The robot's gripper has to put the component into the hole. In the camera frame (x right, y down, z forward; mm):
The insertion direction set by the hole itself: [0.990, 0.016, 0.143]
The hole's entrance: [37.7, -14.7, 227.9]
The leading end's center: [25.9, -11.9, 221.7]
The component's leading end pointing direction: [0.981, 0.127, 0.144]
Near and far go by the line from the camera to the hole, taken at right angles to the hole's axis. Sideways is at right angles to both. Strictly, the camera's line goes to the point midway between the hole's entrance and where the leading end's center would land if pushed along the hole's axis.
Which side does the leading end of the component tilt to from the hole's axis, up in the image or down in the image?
down
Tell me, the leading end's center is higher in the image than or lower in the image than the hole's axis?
lower
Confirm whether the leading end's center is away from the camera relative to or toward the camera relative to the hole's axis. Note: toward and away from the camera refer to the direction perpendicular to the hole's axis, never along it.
toward
